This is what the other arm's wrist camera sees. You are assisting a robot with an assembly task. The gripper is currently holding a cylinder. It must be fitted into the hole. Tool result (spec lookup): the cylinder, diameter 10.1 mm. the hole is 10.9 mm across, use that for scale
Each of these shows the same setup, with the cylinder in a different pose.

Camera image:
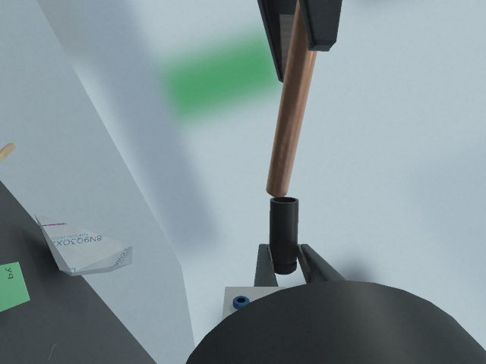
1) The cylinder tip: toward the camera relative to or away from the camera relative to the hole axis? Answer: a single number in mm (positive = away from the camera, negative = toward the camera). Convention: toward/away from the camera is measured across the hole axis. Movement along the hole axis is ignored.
-1

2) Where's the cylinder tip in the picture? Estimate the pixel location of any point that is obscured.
(276, 192)

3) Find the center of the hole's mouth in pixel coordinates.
(284, 199)

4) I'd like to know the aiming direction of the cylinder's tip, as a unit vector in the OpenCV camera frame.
[-0.09, 0.83, 0.54]

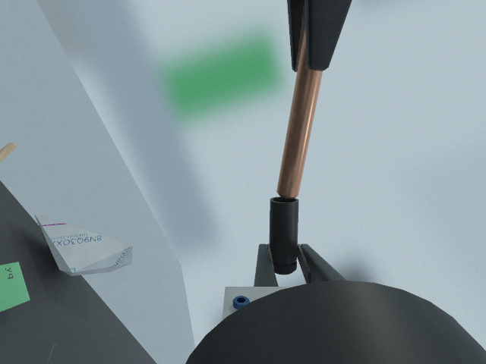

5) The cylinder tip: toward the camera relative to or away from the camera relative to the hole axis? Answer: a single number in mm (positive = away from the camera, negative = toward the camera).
-3

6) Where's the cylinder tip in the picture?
(287, 195)

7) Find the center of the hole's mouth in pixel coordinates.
(284, 199)

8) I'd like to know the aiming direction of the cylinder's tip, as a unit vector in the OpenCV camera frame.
[-0.13, 0.94, 0.31]
